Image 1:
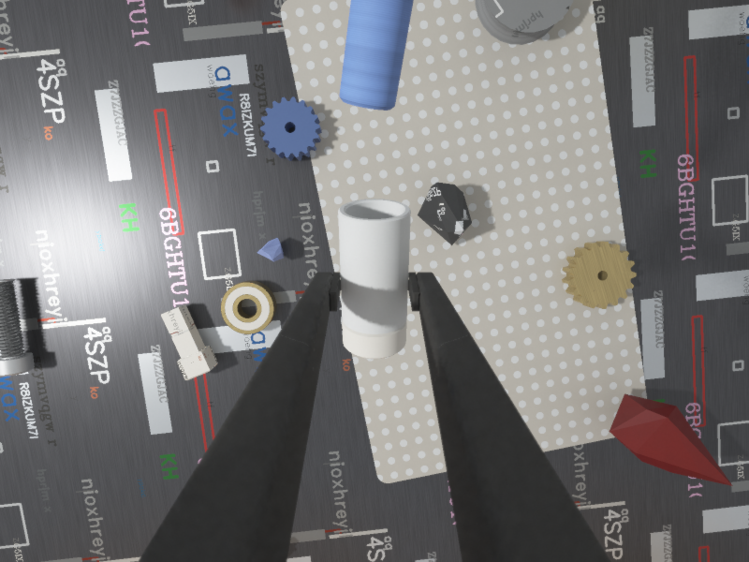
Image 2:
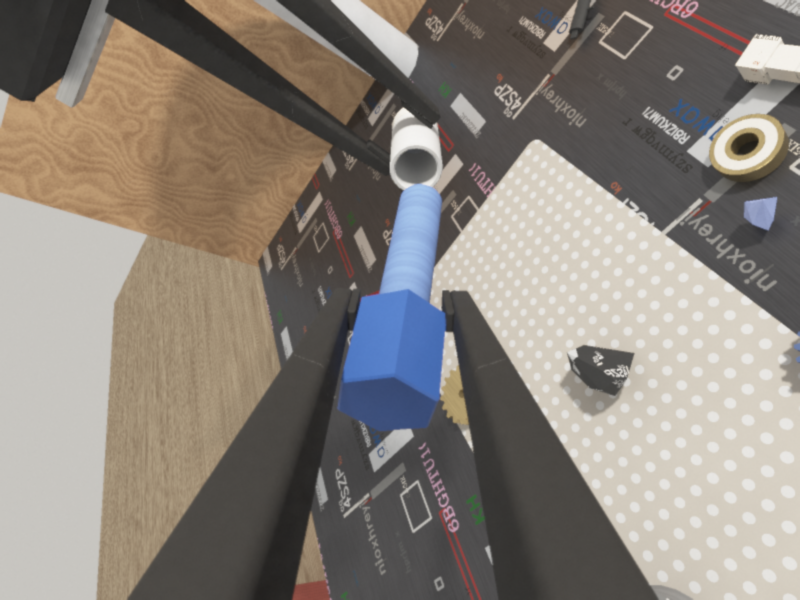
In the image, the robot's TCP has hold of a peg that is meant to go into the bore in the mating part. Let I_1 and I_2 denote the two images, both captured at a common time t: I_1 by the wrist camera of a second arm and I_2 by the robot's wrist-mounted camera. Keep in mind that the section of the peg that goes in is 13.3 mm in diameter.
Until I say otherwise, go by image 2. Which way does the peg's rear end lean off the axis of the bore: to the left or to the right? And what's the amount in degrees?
Left, 7°

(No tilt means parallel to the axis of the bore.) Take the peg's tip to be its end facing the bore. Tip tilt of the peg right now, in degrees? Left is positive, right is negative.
-7°

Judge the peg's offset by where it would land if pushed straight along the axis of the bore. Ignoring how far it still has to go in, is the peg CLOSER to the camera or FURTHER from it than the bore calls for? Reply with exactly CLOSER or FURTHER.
CLOSER

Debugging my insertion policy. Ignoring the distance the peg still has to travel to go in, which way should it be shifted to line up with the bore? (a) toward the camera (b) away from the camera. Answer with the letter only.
b

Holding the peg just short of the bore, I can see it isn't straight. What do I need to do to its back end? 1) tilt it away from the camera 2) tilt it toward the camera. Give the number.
2

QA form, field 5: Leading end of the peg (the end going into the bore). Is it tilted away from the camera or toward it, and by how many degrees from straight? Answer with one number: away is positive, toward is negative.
-6°
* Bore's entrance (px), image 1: (374, 208)
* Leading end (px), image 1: (366, 104)
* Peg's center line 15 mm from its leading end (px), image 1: (377, 34)
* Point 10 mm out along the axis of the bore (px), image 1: (374, 170)
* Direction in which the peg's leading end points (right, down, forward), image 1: [-0.16, 0.87, 0.46]
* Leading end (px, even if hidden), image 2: (421, 200)
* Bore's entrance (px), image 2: (416, 169)
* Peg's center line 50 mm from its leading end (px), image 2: (401, 317)
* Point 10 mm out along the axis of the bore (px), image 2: (416, 182)
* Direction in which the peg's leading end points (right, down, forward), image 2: [0.13, -0.72, 0.68]
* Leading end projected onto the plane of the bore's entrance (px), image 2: (419, 166)
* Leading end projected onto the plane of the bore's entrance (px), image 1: (367, 208)
